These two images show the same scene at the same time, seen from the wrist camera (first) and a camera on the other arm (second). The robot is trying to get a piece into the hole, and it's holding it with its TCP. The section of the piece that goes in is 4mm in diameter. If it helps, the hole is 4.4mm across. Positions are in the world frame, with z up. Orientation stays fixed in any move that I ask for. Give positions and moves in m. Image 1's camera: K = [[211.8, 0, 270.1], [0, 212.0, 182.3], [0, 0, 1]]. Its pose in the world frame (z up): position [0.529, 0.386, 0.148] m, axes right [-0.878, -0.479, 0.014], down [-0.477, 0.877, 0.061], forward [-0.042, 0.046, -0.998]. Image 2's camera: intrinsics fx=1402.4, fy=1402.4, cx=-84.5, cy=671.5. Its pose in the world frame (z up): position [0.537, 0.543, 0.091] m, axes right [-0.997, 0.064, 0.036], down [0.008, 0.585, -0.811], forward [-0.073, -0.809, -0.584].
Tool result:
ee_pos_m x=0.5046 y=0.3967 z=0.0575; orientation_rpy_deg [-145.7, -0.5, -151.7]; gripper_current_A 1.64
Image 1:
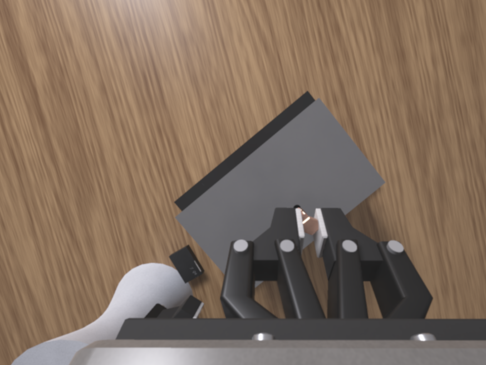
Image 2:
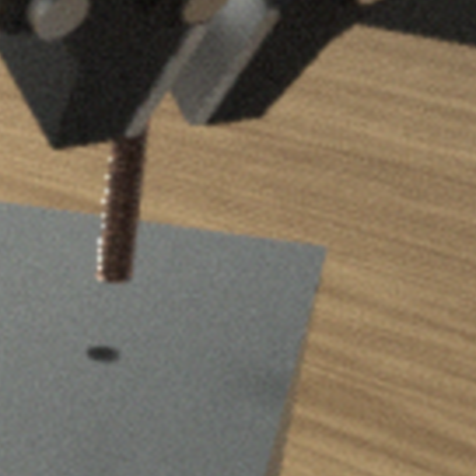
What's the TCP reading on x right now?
0.5046 m
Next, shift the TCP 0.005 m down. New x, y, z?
x=0.5046 y=0.3967 z=0.0525
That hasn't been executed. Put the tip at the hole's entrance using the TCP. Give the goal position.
x=0.5046 y=0.3969 z=0.0488
